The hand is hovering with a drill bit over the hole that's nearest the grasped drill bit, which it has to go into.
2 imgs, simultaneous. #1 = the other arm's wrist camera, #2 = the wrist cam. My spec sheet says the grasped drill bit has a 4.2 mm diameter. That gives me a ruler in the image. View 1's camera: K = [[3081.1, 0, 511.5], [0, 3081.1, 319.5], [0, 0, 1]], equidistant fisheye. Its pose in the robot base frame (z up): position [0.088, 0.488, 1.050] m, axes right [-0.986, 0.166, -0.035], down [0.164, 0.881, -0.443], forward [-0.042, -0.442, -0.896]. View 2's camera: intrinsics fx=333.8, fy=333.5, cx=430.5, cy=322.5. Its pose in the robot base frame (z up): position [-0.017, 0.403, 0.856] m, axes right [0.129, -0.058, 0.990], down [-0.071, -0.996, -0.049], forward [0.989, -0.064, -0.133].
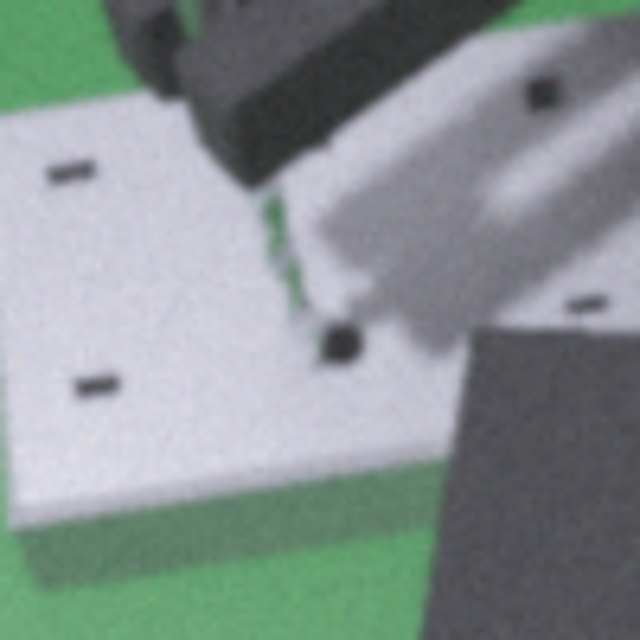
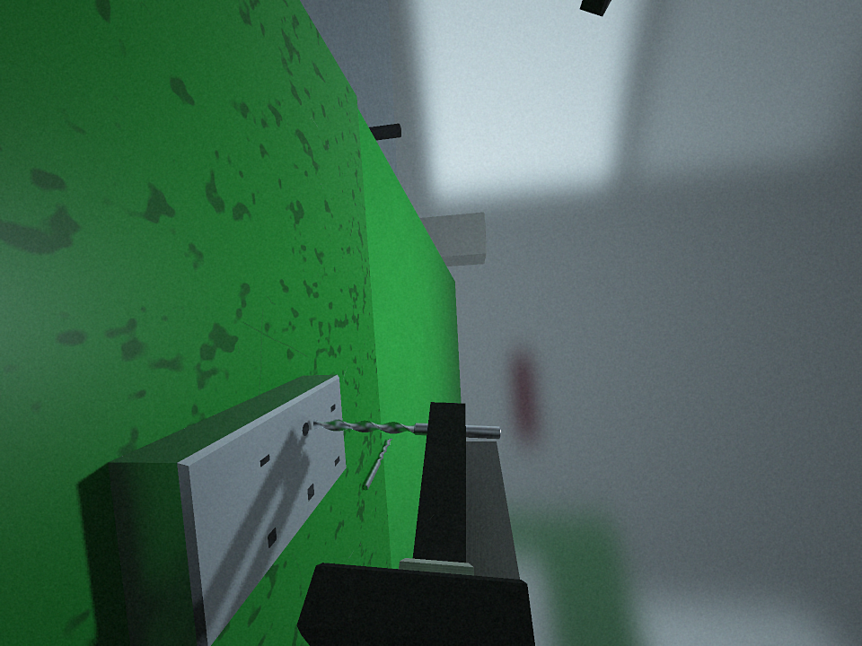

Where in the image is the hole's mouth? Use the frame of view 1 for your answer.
(341, 345)

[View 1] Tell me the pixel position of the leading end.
(304, 348)

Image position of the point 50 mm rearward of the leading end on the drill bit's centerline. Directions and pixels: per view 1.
(214, 37)

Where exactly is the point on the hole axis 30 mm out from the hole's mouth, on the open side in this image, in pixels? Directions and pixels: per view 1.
(311, 190)

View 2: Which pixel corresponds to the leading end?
(314, 424)

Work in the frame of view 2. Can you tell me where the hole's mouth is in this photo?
(305, 429)

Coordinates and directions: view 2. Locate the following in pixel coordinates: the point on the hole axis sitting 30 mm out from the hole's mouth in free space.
(388, 428)

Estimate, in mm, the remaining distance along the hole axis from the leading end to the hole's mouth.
1.7 mm

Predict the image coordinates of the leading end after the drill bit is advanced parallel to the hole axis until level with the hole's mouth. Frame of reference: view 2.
(310, 424)

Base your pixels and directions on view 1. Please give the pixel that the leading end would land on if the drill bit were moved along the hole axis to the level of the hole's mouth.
(306, 356)

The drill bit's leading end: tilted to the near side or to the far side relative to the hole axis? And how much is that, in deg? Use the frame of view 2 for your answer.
near side, 3°

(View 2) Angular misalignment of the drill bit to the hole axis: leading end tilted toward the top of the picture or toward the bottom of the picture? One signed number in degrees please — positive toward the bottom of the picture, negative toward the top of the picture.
-3

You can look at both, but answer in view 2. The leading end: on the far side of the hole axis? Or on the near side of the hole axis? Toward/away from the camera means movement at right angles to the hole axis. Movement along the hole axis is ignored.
far side

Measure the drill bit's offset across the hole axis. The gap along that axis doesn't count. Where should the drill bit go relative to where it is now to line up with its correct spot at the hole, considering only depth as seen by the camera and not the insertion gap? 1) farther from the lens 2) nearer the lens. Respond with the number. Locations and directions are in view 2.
2

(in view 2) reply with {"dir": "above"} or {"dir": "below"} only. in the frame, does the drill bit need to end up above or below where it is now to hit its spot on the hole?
{"dir": "below"}

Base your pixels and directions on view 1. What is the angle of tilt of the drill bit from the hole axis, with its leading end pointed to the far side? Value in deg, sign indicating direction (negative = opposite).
-4
